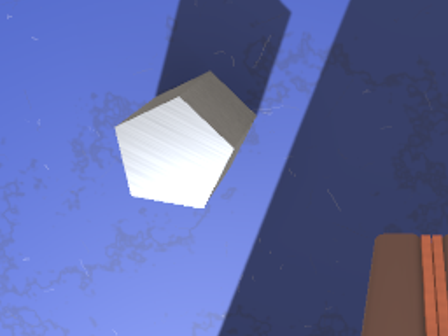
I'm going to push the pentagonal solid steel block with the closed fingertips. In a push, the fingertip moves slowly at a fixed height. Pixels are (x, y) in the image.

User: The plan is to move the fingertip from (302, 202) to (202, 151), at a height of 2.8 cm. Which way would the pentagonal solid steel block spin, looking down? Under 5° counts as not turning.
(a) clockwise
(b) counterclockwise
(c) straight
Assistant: c
